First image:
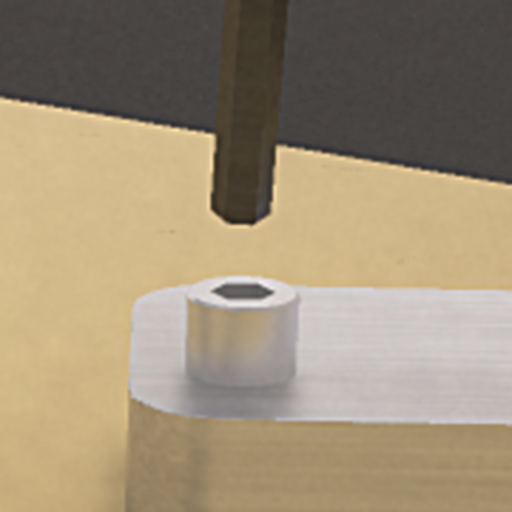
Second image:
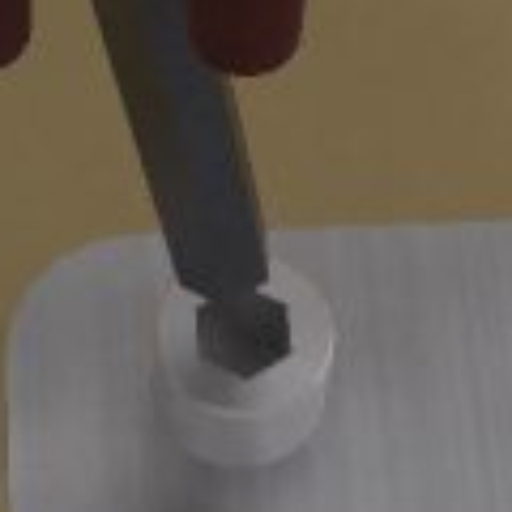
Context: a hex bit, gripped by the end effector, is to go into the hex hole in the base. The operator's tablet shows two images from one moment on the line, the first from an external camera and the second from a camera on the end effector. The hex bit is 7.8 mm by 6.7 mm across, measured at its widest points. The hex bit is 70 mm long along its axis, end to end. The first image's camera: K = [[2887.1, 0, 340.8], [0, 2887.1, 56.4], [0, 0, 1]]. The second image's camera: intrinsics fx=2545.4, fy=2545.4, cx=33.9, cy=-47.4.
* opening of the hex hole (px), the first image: (243, 291)
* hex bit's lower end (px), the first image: (240, 215)
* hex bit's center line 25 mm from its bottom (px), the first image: (254, 29)
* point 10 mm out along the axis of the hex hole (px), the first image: (245, 216)
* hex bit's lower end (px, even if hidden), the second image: (224, 262)
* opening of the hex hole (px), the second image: (243, 331)
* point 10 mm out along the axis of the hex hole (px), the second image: (249, 274)
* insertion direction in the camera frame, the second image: [0.02, 0.55, 0.83]
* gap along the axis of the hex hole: 10.6 mm
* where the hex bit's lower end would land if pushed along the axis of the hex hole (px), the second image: (218, 323)
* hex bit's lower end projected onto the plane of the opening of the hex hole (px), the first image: (237, 295)

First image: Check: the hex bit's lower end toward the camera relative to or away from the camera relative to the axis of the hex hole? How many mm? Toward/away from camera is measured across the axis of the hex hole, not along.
toward, 1.9 mm

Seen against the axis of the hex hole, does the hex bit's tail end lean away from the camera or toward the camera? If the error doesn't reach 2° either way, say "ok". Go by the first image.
toward

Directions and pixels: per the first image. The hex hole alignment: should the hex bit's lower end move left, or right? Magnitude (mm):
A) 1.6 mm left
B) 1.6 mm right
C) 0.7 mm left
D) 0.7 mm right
D

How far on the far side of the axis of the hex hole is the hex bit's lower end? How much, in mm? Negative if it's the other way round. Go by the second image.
0.5
